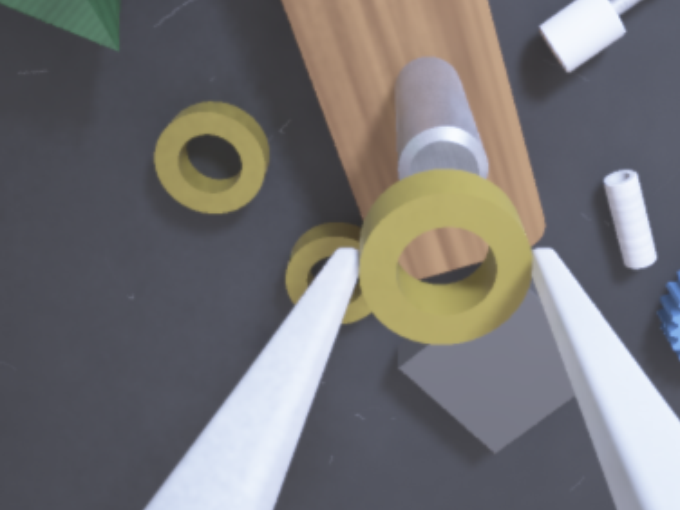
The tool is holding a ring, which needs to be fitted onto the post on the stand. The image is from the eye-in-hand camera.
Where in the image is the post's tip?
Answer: x=444, y=173
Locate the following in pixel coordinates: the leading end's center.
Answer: x=441, y=243
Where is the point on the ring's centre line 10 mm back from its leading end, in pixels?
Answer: x=446, y=269
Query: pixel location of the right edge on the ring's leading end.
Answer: x=522, y=230
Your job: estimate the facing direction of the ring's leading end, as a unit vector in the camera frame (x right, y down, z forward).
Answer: [-0.08, -0.45, 0.89]
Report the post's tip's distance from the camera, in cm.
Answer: 15.3 cm
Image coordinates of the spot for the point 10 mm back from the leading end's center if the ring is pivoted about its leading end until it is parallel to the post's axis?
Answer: x=445, y=268
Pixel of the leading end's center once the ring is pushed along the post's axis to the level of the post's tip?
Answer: x=439, y=227
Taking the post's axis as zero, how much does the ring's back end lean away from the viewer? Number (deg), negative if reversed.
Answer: 2
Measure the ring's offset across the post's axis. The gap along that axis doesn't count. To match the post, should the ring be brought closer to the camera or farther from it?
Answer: Closer
